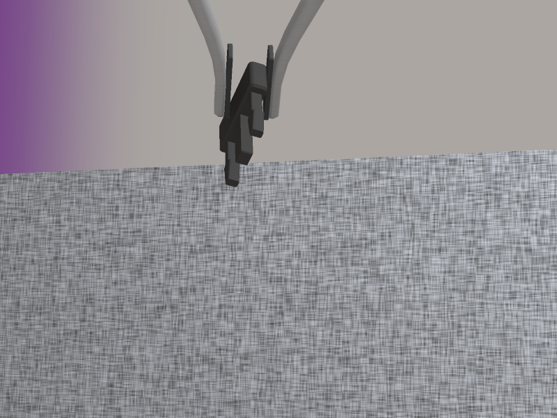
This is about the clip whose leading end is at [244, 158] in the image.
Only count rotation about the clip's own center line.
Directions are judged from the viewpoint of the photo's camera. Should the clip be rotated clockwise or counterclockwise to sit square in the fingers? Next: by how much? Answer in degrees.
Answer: Counterclockwise, 17°

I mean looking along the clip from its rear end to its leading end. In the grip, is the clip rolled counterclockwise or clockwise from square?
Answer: Counterclockwise

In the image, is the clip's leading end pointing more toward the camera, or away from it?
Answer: Toward

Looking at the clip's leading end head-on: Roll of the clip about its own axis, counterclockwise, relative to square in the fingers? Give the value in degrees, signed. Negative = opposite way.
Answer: -17
